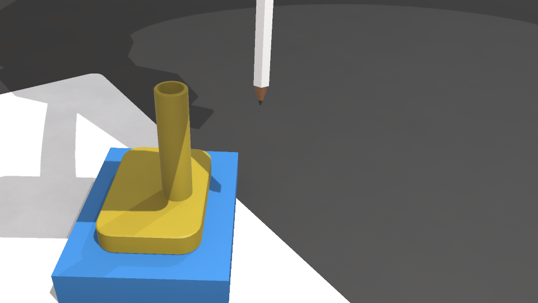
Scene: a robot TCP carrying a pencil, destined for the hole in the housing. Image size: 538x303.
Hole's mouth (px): (170, 88)
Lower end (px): (260, 104)
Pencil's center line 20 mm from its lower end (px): (262, 63)
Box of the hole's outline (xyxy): [157, 82, 184, 94]
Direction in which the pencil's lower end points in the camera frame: [-0.05, 0.83, 0.56]
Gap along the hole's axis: 0.2 mm
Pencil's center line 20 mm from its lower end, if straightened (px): (262, 63)
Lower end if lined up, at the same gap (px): (170, 87)

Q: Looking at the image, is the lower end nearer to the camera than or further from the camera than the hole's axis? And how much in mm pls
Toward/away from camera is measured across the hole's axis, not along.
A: 16.3 mm nearer

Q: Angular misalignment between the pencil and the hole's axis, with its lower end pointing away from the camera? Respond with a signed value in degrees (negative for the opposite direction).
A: 0
